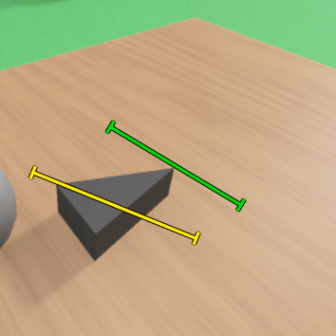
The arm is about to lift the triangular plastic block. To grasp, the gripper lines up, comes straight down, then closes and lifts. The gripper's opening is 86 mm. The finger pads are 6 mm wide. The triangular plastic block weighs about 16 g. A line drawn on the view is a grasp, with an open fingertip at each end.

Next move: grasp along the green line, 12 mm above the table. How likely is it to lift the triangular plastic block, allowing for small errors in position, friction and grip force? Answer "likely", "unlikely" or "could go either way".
unlikely
